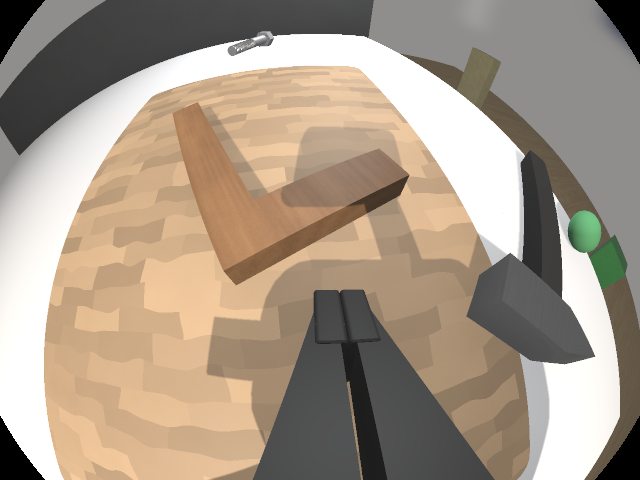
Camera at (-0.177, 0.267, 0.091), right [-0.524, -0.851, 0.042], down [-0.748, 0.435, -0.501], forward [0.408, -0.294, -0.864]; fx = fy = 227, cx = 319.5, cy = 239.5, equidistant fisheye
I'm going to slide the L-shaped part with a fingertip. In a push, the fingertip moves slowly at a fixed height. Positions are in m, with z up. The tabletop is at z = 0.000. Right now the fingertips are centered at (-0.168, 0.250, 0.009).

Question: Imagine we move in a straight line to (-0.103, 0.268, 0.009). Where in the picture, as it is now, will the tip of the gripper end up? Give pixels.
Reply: (229, 210)

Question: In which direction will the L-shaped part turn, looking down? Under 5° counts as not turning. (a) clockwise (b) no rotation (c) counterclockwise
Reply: a
